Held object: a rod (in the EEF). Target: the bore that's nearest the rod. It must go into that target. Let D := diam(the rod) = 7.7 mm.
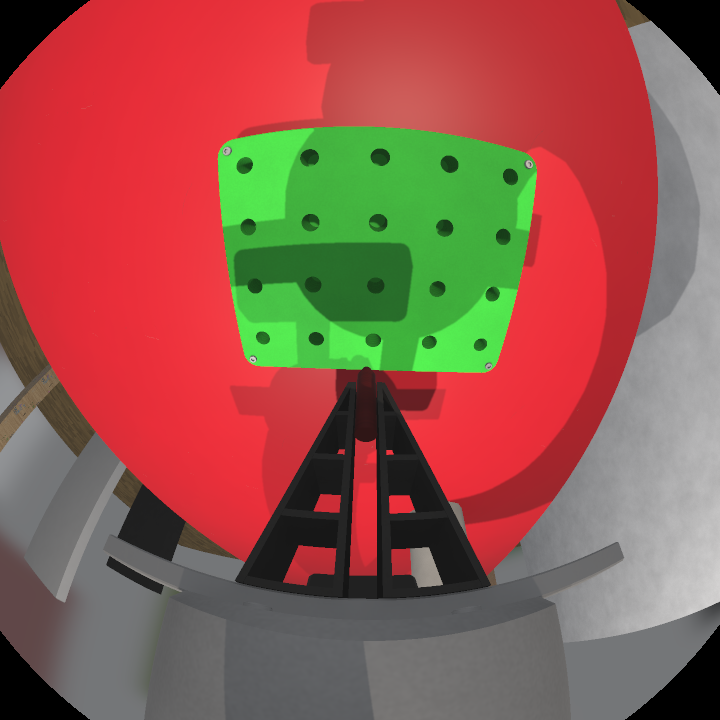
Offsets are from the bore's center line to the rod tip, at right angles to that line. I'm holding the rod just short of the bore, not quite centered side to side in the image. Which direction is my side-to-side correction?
Rightward.
